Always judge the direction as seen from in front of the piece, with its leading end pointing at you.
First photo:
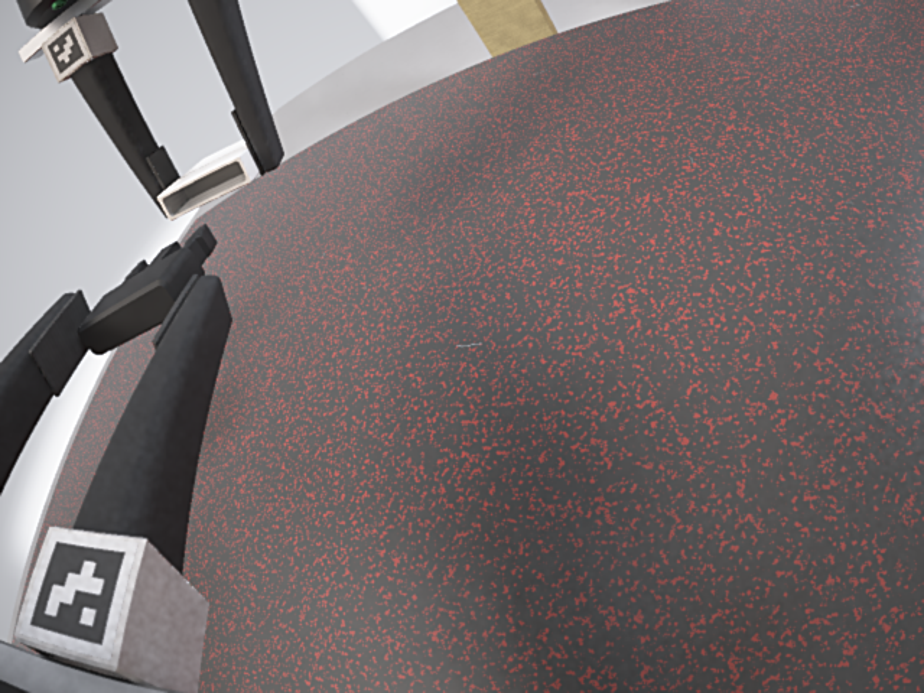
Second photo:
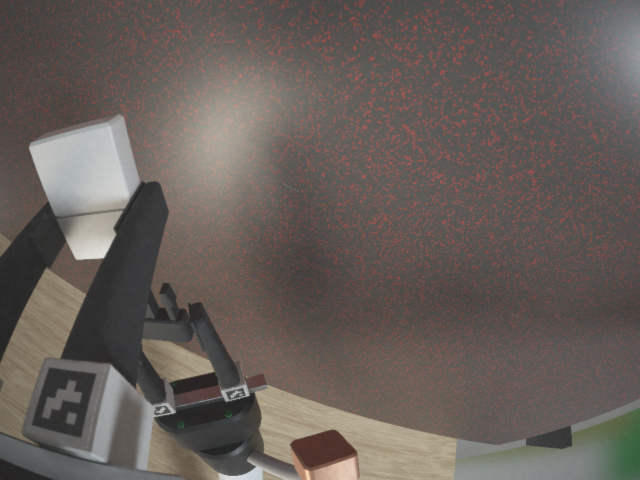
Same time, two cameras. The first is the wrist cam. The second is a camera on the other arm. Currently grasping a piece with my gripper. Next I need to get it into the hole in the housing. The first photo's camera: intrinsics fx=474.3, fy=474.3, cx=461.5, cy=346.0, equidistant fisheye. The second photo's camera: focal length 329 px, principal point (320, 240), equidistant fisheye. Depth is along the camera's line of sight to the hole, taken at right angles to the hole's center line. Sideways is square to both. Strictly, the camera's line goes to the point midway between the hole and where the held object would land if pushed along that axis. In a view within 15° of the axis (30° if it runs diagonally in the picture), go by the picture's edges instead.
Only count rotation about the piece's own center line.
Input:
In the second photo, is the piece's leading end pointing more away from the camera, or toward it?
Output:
toward
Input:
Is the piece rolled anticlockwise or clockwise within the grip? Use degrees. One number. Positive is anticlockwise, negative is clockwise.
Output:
-19
